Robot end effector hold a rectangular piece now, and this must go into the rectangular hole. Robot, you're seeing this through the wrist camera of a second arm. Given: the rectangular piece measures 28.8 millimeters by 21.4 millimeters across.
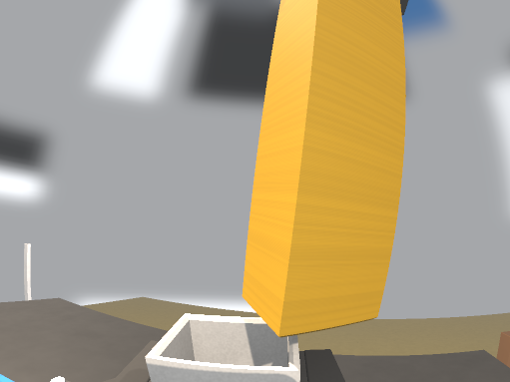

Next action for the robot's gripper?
Swing the rectangular piece's back end 7° to the left, pivoting on its tip. Twist it 29° clockwise, as seen from its back end. Move the rectangular piece 20.1 mm to the left and 4.4 mm toward the viewer. Then slide it straight in.
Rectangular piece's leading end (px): [309, 311]
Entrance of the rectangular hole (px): [229, 337]
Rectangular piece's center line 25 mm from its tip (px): [323, 213]
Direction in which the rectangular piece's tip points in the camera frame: [-0.12, 0.98, 0.14]
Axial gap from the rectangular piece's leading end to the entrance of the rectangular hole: 5.1 mm
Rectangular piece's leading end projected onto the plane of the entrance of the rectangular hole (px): [308, 329]
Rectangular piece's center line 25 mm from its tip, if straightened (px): [311, 212]
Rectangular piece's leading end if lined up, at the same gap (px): [228, 319]
